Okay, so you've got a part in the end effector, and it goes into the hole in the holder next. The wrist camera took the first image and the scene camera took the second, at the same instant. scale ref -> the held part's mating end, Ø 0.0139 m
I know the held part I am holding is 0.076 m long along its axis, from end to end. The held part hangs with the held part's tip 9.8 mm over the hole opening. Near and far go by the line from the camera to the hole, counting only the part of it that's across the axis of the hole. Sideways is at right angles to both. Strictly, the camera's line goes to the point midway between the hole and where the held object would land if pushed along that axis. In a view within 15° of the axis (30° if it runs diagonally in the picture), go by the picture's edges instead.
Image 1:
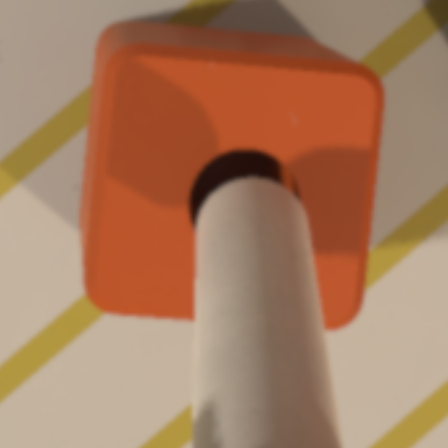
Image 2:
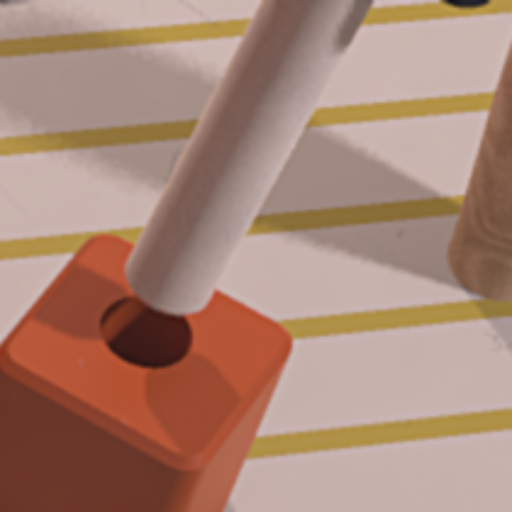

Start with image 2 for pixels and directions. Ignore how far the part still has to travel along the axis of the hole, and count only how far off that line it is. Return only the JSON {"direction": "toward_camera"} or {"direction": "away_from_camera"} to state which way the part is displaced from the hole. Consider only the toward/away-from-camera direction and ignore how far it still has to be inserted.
{"direction": "away_from_camera"}
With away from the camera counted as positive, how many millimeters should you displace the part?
-1 mm
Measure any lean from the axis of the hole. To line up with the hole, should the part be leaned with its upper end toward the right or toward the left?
Its upper end should be leaned toward the left.
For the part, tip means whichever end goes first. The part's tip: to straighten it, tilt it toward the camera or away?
Away, by 10°.
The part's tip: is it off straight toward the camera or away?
Toward, by 10°.
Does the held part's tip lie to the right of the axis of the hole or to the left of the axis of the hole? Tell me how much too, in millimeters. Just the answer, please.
0 mm
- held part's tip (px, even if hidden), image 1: (252, 227)
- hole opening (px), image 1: (244, 204)
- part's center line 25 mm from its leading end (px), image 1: (258, 315)
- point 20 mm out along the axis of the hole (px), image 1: (264, 235)
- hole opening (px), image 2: (146, 331)
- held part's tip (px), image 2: (164, 286)
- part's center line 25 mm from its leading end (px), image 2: (230, 163)
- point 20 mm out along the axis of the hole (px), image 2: (176, 246)
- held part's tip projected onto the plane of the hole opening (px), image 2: (150, 327)
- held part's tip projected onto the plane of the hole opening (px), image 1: (243, 212)
